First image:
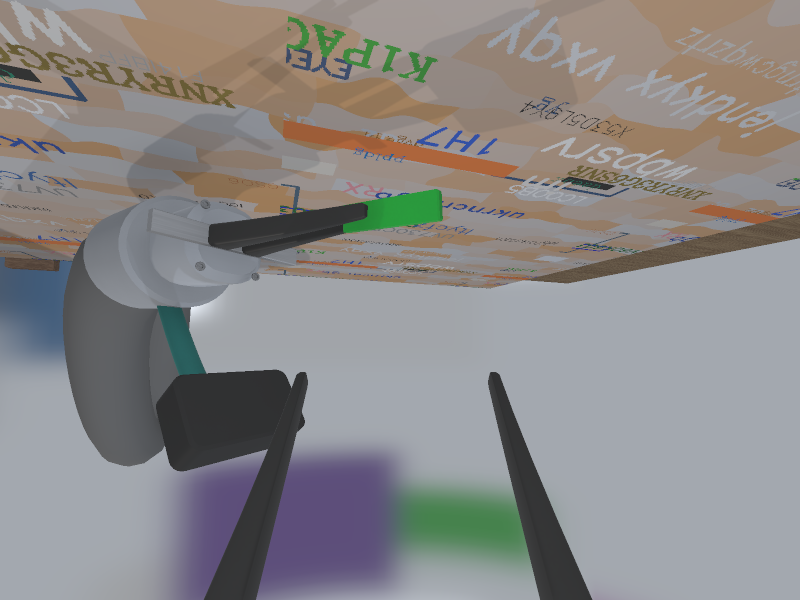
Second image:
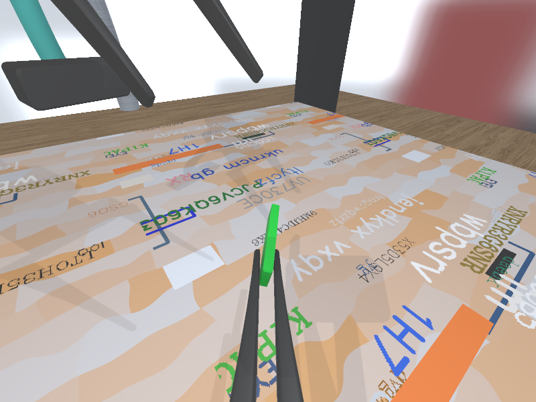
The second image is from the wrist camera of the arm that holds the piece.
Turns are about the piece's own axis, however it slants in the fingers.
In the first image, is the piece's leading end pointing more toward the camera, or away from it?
toward
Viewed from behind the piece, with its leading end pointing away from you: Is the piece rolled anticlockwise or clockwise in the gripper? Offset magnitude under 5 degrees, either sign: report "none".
clockwise
